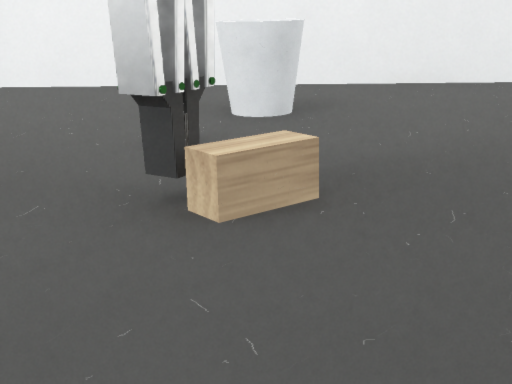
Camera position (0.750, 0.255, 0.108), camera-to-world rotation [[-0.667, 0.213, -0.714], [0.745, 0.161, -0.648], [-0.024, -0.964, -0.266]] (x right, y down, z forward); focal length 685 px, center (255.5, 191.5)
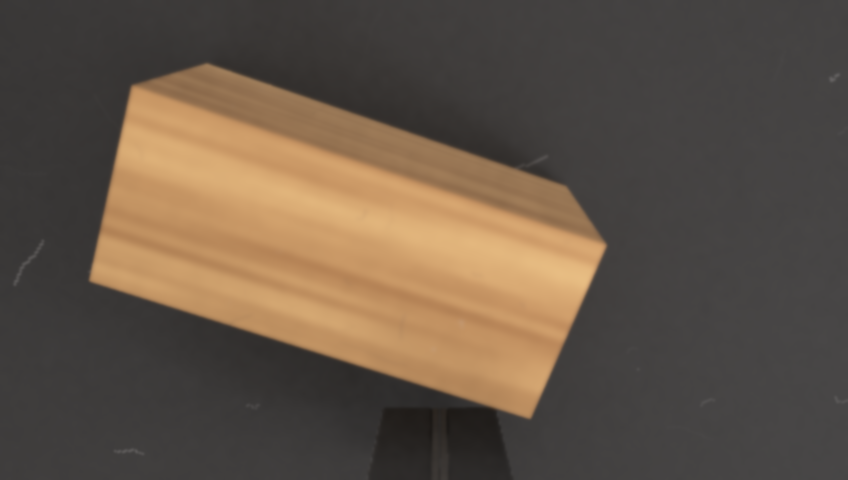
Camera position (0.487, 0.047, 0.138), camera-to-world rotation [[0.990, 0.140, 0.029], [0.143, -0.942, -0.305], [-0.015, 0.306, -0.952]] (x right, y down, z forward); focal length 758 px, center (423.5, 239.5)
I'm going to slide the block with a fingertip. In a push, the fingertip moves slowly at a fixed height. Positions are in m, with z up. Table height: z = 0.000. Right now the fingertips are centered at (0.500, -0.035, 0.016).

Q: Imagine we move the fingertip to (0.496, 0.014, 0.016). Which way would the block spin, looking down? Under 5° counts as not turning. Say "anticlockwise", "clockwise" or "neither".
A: anticlockwise
